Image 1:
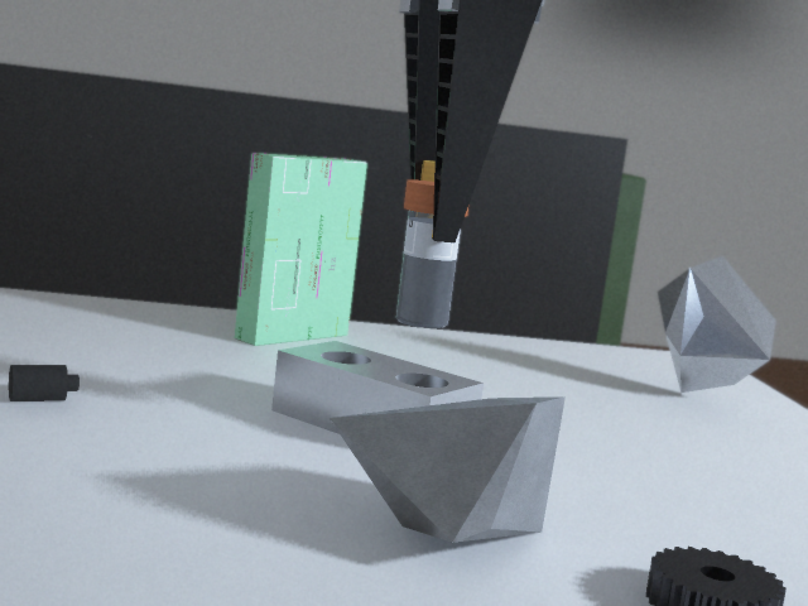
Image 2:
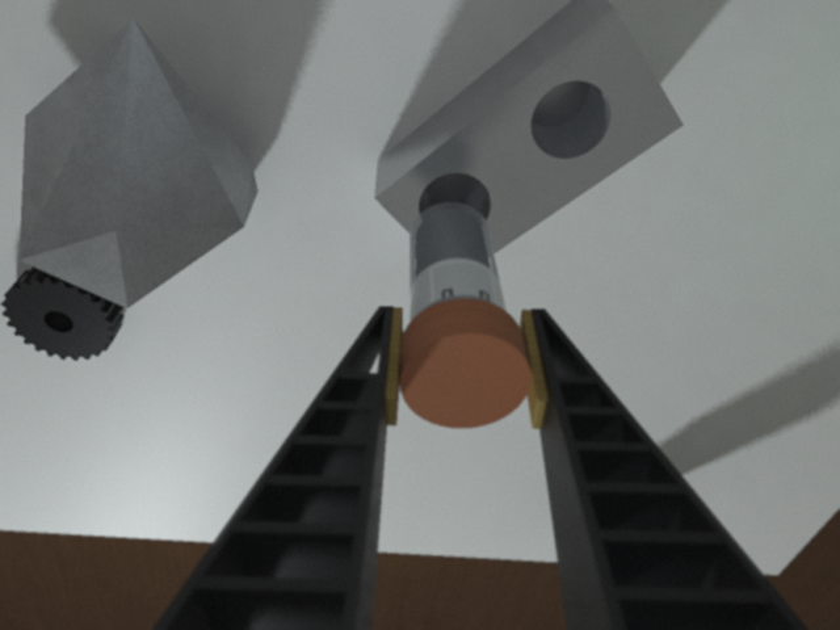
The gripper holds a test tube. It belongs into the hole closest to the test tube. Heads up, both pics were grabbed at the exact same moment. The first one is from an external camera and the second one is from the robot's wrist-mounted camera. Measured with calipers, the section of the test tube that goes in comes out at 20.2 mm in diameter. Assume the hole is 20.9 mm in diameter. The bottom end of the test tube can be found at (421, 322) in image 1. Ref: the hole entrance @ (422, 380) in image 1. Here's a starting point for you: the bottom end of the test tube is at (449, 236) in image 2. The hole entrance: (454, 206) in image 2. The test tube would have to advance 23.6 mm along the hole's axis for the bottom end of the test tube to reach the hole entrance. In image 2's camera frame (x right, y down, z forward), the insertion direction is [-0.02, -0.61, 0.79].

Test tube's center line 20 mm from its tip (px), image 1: (428, 271)
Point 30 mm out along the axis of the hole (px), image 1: (431, 305)
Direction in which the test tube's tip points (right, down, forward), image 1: [-0.12, 0.98, 0.18]
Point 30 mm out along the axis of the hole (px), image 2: (462, 263)
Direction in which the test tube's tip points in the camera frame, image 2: [-0.02, -0.61, 0.79]
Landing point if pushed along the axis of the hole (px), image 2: (444, 193)
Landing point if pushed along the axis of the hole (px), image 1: (414, 381)

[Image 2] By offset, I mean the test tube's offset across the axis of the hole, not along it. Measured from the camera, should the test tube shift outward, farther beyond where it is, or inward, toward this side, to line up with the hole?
Outward

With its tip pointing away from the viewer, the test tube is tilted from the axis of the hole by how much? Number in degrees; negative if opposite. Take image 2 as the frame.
0

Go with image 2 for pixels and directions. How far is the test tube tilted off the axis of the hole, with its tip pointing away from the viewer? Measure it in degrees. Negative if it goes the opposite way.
0

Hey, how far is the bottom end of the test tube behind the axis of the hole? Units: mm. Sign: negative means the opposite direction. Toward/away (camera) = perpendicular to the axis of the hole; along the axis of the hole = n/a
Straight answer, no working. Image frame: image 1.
-4.2

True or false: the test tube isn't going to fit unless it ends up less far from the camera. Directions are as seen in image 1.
False
